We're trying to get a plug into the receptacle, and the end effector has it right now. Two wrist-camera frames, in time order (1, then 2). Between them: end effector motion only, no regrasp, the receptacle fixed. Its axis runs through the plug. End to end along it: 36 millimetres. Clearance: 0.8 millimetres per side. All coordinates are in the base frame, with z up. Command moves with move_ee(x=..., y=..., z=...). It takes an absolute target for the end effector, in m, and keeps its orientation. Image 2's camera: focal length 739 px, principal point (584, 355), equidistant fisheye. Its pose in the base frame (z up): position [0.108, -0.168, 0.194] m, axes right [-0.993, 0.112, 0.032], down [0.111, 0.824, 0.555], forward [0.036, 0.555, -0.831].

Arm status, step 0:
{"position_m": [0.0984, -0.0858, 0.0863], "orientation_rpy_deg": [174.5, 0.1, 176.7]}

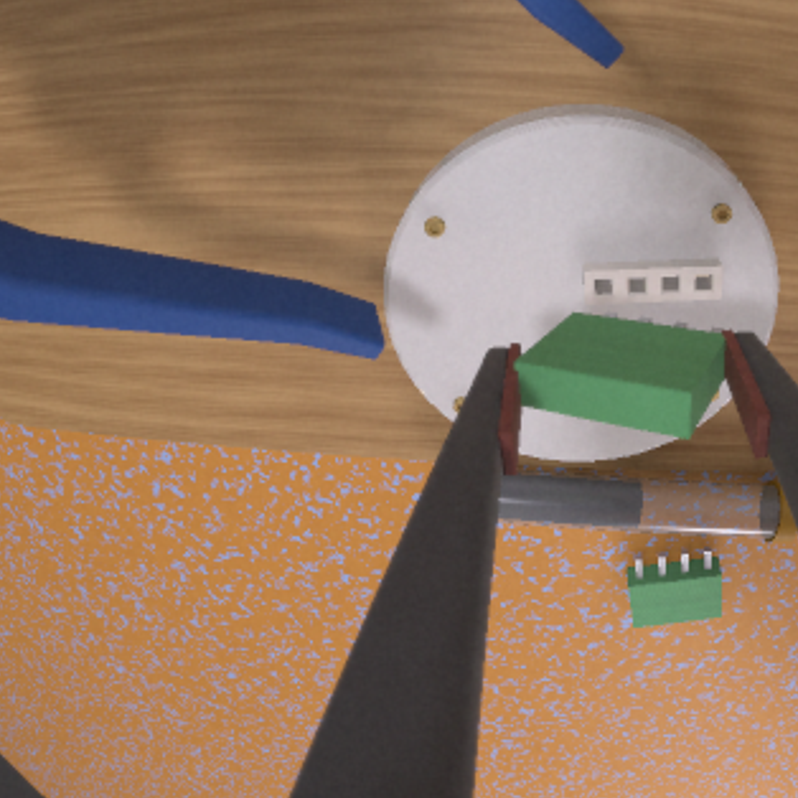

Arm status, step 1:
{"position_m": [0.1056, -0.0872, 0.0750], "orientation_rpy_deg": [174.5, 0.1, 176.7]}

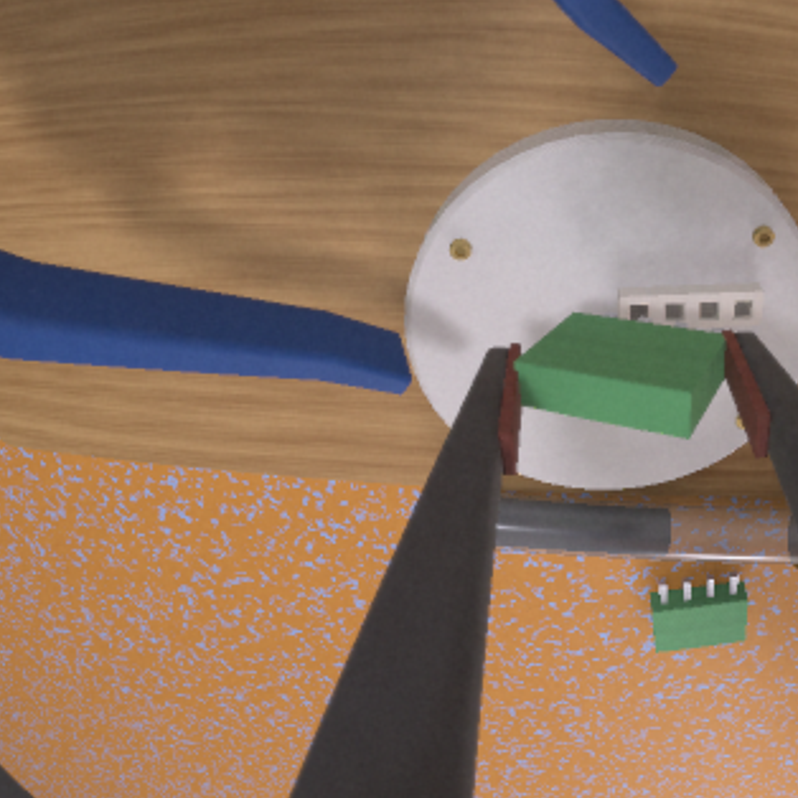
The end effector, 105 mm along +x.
move_ee(x=0.2106, y=-0.0872, z=0.0750)
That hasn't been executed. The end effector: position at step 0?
[0.0984, -0.0858, 0.0863]
